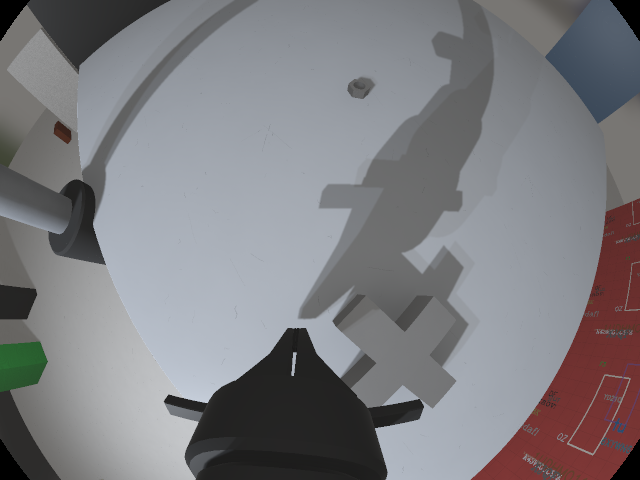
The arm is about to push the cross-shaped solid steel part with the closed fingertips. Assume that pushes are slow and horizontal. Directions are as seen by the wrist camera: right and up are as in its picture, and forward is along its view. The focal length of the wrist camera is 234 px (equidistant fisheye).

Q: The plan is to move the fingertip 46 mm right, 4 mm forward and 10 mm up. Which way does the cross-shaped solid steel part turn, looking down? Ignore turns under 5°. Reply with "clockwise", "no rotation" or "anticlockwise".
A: clockwise

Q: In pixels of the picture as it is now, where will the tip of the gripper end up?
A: (362, 314)

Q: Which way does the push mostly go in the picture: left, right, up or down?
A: right
